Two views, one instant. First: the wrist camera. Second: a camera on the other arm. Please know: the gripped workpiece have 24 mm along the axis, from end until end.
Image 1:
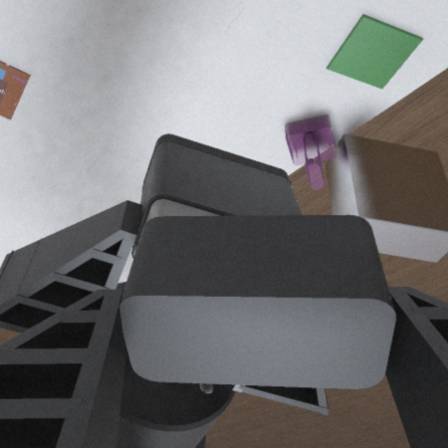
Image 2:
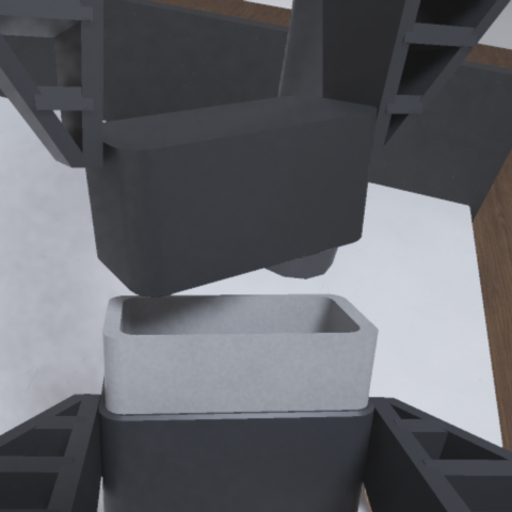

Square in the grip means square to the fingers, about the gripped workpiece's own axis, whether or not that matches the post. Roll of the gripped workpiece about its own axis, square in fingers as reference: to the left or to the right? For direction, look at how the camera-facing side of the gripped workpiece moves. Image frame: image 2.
Right
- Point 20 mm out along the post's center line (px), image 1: (231, 337)
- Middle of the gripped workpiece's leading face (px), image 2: (230, 245)
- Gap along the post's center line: 9.1 mm
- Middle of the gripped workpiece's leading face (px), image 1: (254, 259)
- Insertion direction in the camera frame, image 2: [-0.01, 0.94, 0.35]
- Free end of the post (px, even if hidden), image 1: (226, 282)
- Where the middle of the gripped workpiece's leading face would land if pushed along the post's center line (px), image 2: (228, 289)
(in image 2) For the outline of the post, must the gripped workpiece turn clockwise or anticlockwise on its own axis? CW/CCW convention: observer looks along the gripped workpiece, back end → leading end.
Clockwise
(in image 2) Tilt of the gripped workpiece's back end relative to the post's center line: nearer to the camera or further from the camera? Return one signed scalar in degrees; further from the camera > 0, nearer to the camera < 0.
-9
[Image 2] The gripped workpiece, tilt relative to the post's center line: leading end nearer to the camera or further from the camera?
Further
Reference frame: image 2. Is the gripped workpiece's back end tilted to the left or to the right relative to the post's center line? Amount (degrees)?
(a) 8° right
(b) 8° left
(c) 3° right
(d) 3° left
d
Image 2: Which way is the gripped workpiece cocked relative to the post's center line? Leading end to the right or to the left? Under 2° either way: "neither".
Right
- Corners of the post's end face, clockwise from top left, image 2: (109, 295), (341, 293), (385, 335), (100, 338)
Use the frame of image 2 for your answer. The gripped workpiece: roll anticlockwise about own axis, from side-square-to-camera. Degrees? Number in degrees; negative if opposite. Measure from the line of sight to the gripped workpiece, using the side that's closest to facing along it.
32
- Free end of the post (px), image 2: (234, 313)
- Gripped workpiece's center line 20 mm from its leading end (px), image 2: (230, 142)
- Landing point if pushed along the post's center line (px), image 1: (250, 238)
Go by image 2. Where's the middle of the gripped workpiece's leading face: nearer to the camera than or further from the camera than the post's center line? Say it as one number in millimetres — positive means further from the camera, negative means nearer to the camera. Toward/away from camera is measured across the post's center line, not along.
14.5
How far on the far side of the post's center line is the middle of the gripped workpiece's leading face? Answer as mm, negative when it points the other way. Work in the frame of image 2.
14.5
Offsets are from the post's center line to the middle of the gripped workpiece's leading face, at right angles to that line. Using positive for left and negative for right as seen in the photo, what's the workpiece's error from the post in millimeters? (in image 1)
-7.7 mm
